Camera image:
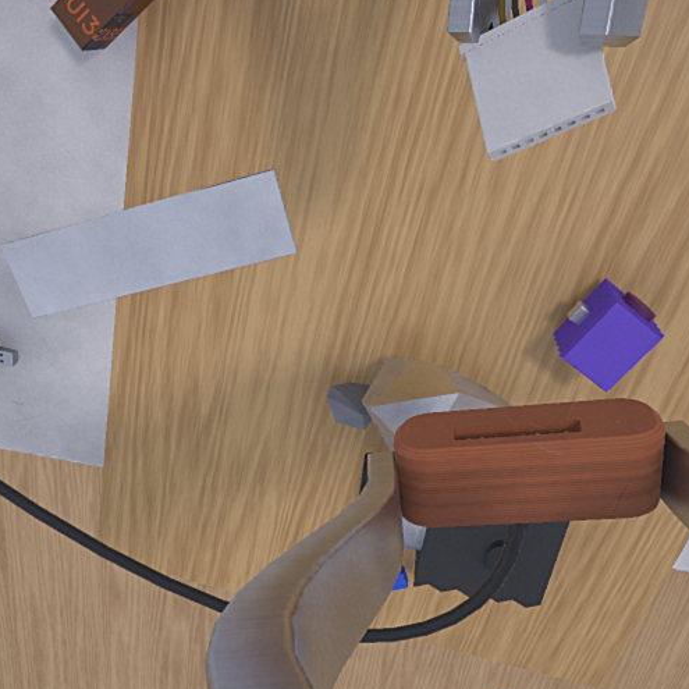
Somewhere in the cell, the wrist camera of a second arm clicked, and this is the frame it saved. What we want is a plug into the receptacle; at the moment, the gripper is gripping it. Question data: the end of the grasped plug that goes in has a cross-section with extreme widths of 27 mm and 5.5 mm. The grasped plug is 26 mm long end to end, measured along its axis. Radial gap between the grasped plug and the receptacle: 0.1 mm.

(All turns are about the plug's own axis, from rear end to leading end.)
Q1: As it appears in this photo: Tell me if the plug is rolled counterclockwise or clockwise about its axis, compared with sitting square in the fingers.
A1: clockwise
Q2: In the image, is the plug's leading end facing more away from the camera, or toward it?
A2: toward
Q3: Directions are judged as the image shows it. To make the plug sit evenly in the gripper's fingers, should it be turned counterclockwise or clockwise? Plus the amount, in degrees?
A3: counterclockwise, 11 degrees
